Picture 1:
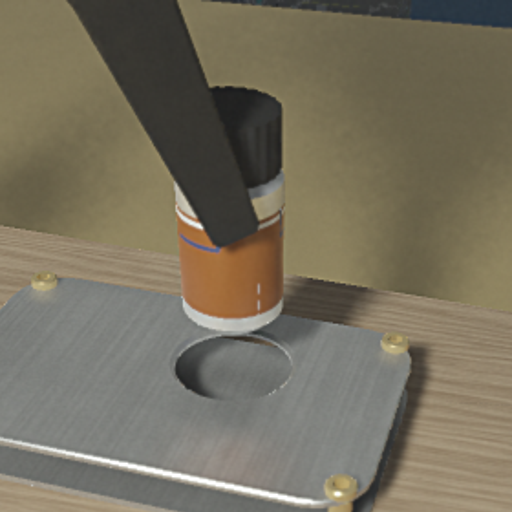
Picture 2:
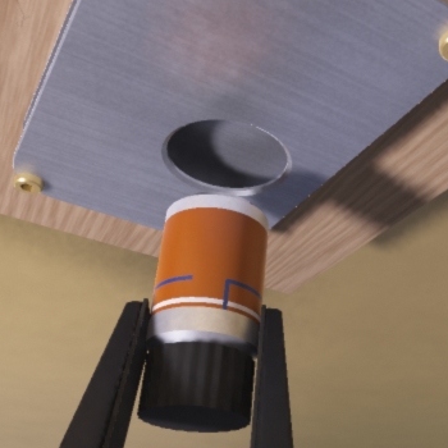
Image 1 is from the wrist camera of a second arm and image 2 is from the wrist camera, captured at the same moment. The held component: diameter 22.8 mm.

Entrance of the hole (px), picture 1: (233, 362)
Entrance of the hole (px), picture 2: (227, 161)
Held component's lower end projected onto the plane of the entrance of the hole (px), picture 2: (224, 161)
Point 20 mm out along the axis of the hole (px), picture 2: (219, 234)
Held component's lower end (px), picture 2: (218, 214)
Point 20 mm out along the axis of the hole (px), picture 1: (231, 288)
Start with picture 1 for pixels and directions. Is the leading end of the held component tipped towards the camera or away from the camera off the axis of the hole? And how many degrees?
0.3° away
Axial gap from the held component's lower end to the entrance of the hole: 14.6 mm
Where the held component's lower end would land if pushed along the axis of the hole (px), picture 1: (234, 363)
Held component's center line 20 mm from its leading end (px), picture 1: (231, 230)
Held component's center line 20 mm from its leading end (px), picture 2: (209, 295)
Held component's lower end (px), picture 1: (233, 310)
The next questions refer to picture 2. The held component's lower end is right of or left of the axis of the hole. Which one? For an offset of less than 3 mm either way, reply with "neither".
neither
